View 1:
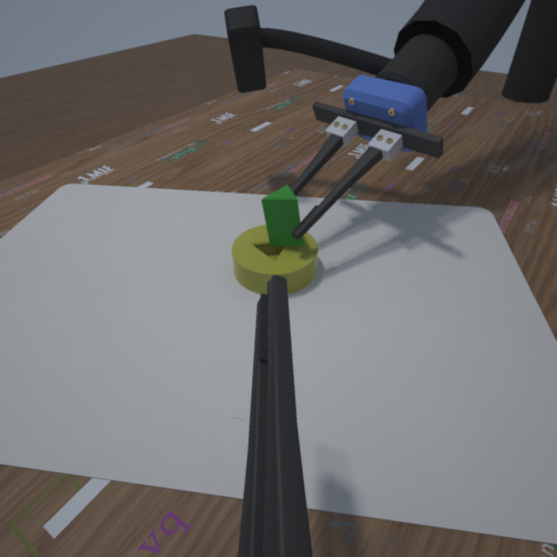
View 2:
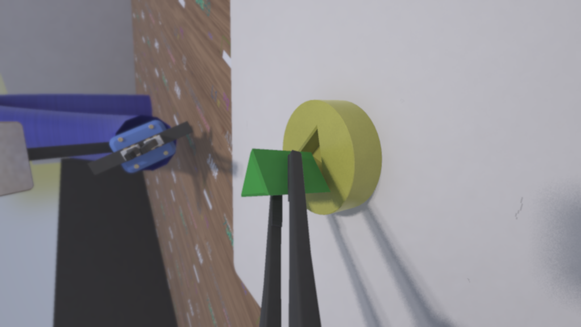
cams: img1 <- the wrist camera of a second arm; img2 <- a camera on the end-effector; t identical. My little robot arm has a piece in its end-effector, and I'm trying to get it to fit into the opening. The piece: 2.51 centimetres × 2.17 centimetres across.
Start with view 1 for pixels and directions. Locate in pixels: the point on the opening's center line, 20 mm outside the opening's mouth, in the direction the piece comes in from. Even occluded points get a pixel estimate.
[271, 223]

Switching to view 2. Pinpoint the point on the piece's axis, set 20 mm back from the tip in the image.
[283, 179]

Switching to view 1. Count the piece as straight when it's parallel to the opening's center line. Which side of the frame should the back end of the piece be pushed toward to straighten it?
Right

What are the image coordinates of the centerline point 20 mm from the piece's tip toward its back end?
[285, 216]

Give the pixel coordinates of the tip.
[289, 241]

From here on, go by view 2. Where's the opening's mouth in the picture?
[310, 154]

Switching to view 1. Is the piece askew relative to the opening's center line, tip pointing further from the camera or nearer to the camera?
Nearer

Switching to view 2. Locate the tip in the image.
[314, 179]

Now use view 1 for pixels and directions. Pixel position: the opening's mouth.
[271, 247]

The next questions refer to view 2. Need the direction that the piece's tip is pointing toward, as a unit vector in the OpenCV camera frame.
[0.80, 0.03, 0.60]

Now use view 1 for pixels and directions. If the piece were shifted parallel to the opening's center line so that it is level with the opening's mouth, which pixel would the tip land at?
[289, 243]

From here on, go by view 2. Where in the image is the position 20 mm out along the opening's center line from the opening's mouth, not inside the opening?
[279, 157]

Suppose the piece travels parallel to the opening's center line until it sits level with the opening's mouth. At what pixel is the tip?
[317, 178]

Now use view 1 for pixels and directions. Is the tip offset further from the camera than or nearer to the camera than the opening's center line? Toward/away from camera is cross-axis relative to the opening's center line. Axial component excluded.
Further

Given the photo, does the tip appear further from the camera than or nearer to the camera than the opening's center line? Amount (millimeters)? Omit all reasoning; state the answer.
Further, 5.1 mm

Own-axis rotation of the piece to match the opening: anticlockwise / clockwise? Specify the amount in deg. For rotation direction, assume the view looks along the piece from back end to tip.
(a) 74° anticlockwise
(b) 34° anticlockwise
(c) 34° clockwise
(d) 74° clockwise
c

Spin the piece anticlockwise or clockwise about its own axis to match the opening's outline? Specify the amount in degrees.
Clockwise, 34°
